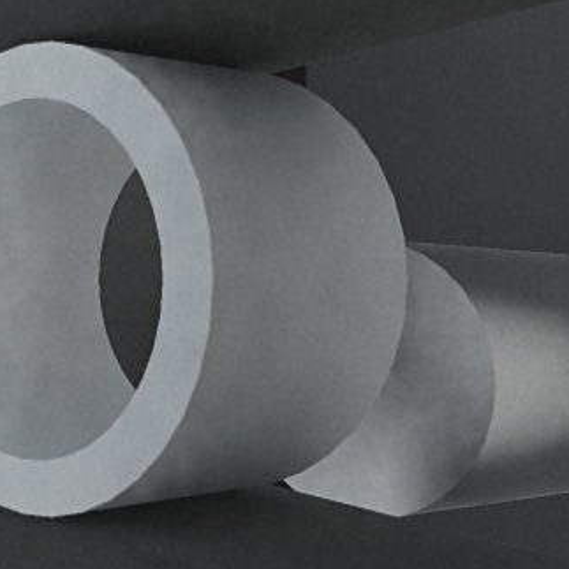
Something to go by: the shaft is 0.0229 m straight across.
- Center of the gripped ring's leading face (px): (214, 279)
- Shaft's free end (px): (355, 377)
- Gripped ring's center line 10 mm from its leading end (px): (118, 279)
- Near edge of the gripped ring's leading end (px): (409, 272)
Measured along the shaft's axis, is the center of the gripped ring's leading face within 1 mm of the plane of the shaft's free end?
No
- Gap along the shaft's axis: 18.2 mm
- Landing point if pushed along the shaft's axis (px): (361, 285)
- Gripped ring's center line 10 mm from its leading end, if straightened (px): (118, 274)
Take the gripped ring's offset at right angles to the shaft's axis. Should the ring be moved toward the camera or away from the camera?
away from the camera
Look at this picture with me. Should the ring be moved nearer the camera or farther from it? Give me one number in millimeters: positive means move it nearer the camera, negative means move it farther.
-0.7 mm
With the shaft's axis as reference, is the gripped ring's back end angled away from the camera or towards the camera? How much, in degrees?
0 deg
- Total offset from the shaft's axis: 7.5 mm
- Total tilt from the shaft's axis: 2 deg
